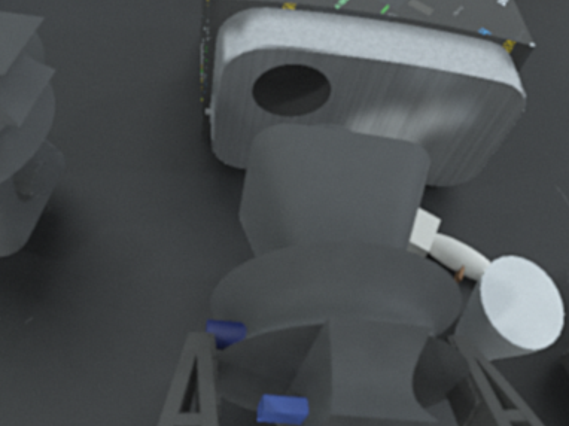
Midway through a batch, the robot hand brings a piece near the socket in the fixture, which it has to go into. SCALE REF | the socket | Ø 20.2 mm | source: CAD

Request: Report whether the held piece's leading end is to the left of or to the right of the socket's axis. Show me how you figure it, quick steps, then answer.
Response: Leading end at [326, 147], socket at [291, 91]
Gap along the axis ≈ 20.4 mm
Pushed straight in, it lands at [317, 85]
Its miss has a component of 26.2 px to the right
Scale that way ≈ 3.95 px/mm
Offset = 26.2 / 3.95 = 6.6 mm
So: right
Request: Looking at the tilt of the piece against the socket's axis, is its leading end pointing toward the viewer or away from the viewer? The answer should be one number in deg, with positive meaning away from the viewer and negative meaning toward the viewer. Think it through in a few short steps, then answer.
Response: If it were straight, the piece would be seen about 52° from end-on
It's seen about 48° from end-on
Its tail end leans 52 - 48 = 4° toward the viewer, so its leading end points away from the viewer
So: +4
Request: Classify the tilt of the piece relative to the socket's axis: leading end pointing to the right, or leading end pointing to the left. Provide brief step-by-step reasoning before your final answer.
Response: Leading end at [326, 147]
50 mm back along its center line: [337, 341]
If it were straight, that would be at [347, 348]
The difference has a component of 9.6 px to the left
At about 5.03 px/mm, that's 9.6 / 5.03 = 1.9 mm
Its tail end leans asin(1.9 / 50) = 2° that way, so its leading end points to the right
So: right
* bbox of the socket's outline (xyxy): [251, 63, 331, 116]
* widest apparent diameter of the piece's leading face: 68 px
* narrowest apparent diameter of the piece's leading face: 45 px
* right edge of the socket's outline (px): [331, 87]
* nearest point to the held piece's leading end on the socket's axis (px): [298, 152]
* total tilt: 5 degrees
